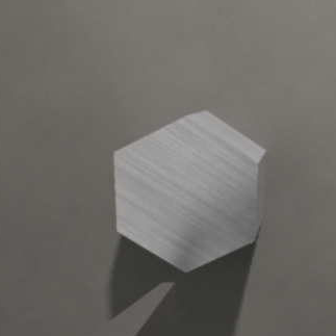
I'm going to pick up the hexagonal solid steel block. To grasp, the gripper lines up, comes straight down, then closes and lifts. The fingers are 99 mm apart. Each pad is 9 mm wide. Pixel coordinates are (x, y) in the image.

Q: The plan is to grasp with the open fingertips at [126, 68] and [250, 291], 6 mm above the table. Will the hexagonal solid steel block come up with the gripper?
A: Yes
